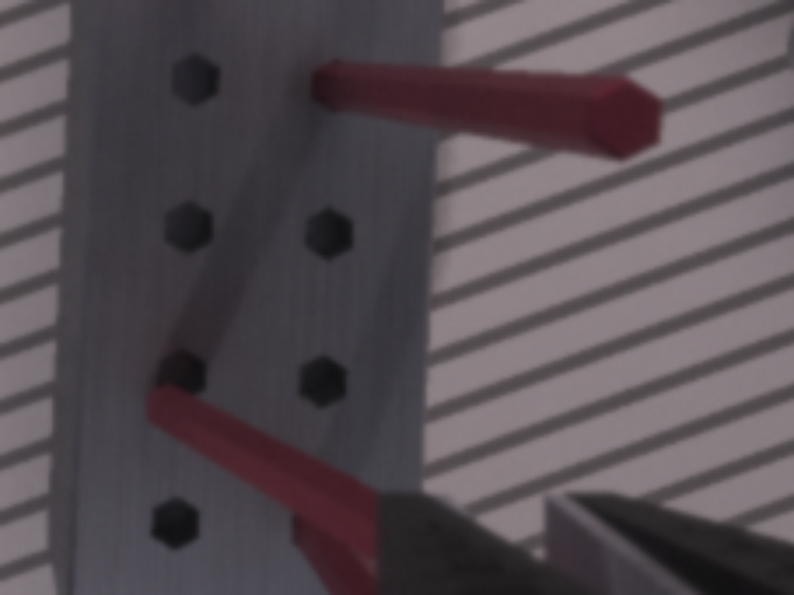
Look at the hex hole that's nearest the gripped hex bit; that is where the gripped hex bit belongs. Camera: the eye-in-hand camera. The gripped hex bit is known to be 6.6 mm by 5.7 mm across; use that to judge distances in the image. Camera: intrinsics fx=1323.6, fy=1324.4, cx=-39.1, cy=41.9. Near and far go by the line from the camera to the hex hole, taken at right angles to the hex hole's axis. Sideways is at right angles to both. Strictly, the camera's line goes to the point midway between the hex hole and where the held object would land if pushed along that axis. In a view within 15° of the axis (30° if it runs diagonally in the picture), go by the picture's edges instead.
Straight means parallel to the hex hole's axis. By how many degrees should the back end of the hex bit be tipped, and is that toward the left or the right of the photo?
12°, toward the left.
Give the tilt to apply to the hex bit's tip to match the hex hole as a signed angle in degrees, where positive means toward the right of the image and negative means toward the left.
+12°
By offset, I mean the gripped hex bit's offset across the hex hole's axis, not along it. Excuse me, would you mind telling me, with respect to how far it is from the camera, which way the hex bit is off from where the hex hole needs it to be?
Too far from the camera
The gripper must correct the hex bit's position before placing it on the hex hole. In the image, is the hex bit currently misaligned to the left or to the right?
To the left
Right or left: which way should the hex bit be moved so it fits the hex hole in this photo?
right
